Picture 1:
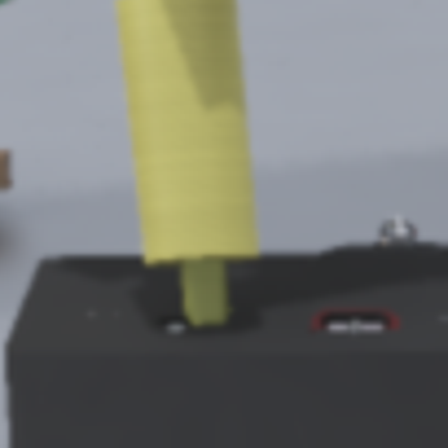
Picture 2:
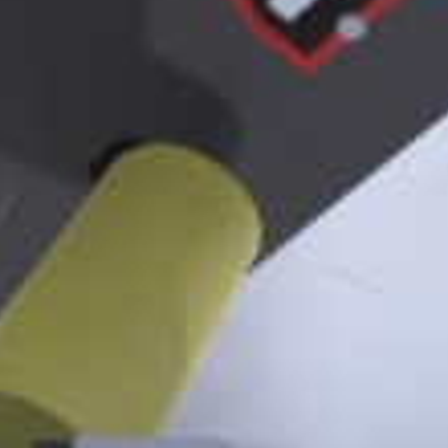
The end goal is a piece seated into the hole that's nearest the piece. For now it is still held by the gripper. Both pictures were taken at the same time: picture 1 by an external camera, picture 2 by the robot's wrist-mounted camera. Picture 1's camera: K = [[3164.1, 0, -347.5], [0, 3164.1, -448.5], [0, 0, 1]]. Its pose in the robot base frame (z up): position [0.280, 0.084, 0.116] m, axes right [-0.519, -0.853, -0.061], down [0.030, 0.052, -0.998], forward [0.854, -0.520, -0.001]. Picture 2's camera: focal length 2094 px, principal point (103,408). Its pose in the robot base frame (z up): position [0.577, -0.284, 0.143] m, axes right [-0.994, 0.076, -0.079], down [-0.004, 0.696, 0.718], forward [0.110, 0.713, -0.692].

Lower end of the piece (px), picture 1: (209,323)
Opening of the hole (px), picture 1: (179,321)
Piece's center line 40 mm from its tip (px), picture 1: (177,7)
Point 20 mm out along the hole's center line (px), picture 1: (169,165)
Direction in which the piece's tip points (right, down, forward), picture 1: [0.05, 0.95, -0.30]
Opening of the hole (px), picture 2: (118,162)
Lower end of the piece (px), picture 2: (203,178)
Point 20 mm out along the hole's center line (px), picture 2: (97,336)
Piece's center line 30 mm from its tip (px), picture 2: (69,391)
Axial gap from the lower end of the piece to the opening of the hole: 1 mm
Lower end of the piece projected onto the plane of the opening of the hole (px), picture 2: (203,170)
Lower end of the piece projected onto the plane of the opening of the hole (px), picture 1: (209,331)

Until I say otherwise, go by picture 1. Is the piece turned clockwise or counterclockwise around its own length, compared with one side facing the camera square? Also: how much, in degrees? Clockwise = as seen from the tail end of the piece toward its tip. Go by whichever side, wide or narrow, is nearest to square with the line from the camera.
Unclear from this view: probably between 2.0° counterclockwise and 48.0° counterclockwise. A closer look or another angle would help.

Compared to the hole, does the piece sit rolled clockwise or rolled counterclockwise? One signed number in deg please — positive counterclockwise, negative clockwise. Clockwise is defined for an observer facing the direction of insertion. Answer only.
11.4

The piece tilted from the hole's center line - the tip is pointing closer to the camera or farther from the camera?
Closer

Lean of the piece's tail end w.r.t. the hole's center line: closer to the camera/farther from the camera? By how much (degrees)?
Farther, 17.4°

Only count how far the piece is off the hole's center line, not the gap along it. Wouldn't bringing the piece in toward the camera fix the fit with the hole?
No

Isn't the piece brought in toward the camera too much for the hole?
Yes

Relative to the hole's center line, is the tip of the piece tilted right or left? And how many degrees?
Right, 2.3°

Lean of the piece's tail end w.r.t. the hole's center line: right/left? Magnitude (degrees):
Left, 2.3°
